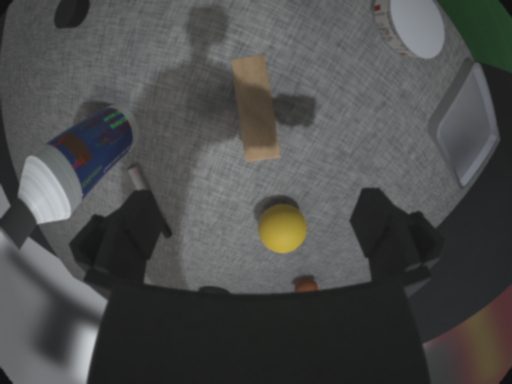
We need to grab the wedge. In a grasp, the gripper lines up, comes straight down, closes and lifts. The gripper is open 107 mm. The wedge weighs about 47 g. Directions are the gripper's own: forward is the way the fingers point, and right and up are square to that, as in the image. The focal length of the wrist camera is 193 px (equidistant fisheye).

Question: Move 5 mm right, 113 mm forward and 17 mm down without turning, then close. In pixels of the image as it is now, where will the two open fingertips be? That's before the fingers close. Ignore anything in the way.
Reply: [210, 146] and [311, 146]

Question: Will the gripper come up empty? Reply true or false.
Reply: false

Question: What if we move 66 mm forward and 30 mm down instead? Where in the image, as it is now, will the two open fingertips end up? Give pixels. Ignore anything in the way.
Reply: [196, 182] and [316, 181]

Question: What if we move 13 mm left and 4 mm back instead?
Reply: [137, 211] and [335, 210]

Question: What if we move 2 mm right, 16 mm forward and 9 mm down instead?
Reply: [175, 199] and [344, 198]

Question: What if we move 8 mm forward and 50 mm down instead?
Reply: [185, 249] and [328, 247]
